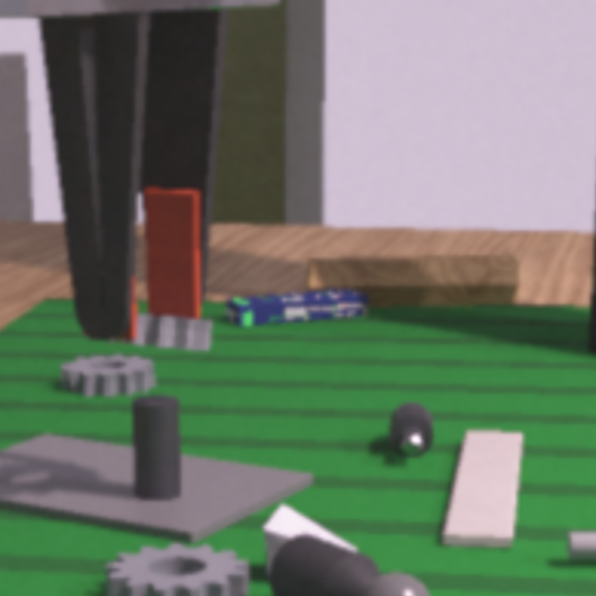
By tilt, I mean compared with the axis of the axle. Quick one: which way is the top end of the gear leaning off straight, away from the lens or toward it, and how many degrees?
Away from the lens, 11°
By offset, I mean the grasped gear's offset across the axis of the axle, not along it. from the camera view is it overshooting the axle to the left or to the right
to the left
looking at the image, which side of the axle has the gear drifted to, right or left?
left
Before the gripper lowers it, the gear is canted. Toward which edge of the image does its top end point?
Right
